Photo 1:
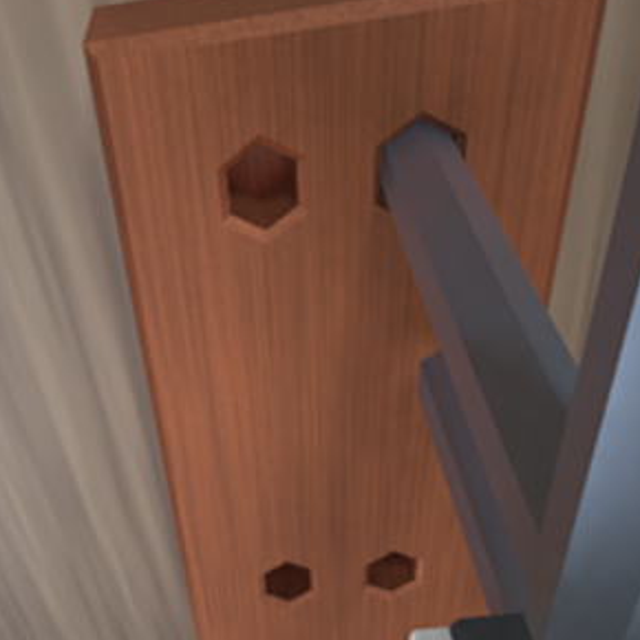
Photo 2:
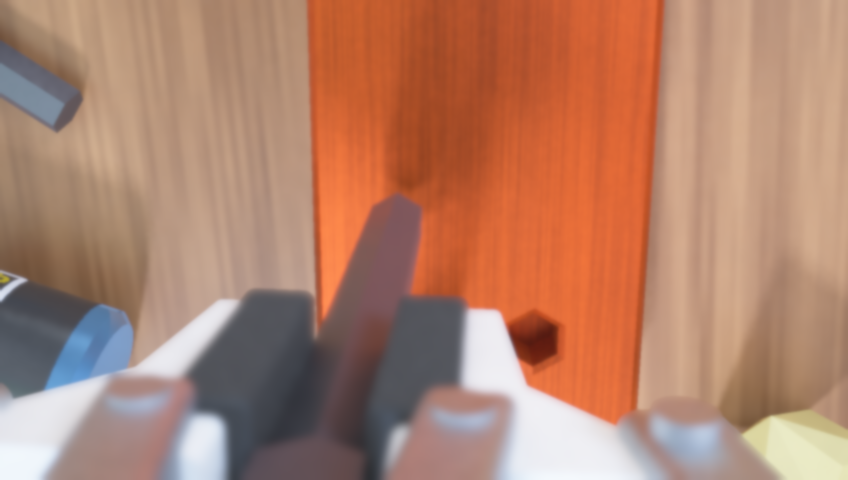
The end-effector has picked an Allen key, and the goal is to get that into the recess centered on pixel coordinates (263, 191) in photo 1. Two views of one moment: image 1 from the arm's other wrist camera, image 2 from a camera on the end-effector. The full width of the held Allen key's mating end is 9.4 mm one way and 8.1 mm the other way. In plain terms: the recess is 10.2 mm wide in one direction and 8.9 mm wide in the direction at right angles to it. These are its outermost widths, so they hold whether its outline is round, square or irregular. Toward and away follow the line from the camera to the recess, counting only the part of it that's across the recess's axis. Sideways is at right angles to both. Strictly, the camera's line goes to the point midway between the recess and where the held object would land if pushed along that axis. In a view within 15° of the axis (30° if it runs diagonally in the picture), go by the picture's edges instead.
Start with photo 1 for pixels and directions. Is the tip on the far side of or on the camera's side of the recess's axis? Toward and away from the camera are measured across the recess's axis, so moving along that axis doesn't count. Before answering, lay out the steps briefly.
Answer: Photo 1: tip at [447, 372], recess at [263, 191]
Photo 2: tip at [397, 219], recess at [533, 342]
Let g be the gap along the axis, d the offset away from photo 1's camera, and s the offset to the right in photo 1
s ≈ 16.3 mm
In photo 1 it looks 26.1 mm out along the axis: 0.34 g + 0.92 d - 0.18 s = 26.1
In photo 2 it looks -23.4 mm out along the axis: 0.36 g - 0.93 d + 0.05 s = -23.4
Solving: g = 7.3 mm, d = 28.9 mm
Final answer: far side

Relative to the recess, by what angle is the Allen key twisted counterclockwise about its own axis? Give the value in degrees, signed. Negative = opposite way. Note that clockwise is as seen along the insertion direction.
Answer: -1

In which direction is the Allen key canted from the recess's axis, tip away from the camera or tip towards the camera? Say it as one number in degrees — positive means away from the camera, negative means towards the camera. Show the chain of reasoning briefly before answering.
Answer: Tip at [447, 372]
20 mm back along its center line: [478, 453]
If it were straight, that would be at [478, 458]
The difference has a component of 4.5 px towards the camera
At about 6.53 px/mm, that's 4.5 / 6.53 = 0.7 mm
Its back end leans asin(0.7 / 20) = 2° that way, so its tip points away from the camera
Final answer: +2

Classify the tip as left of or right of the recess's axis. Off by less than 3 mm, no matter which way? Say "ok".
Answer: right

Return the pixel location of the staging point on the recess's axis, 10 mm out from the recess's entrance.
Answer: [268, 224]

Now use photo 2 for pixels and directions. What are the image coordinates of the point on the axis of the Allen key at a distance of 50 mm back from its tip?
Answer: [361, 338]

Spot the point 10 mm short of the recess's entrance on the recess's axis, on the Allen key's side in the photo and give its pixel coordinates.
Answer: [537, 364]

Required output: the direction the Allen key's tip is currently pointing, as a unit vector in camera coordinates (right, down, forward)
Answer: [0.05, -0.28, 0.96]

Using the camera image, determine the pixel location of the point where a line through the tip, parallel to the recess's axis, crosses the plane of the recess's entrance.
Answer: [400, 210]

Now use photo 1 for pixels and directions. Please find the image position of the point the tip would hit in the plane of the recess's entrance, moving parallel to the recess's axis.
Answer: [437, 346]

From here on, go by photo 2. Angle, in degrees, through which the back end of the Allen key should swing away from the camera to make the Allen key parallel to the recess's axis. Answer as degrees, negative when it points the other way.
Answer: -2
